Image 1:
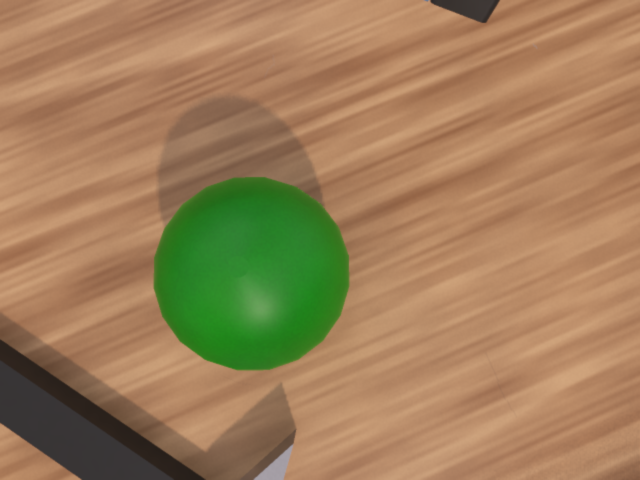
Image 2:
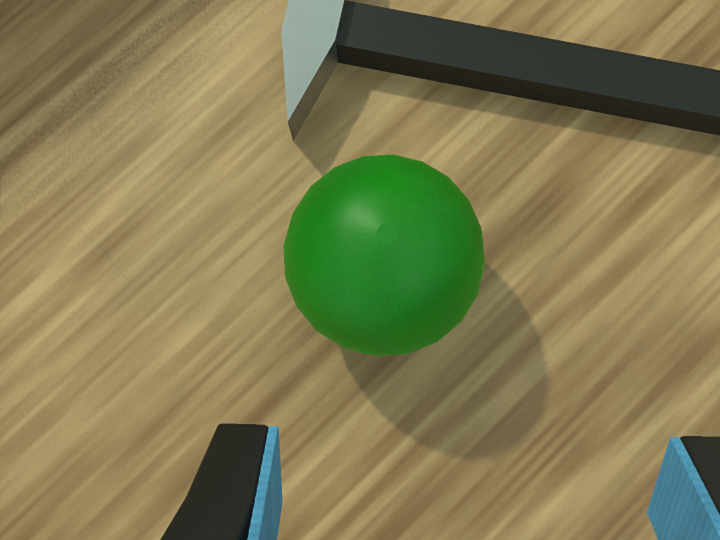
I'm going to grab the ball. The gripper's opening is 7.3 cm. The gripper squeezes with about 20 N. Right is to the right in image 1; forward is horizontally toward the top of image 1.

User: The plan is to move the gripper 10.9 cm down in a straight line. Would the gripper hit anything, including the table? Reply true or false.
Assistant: false
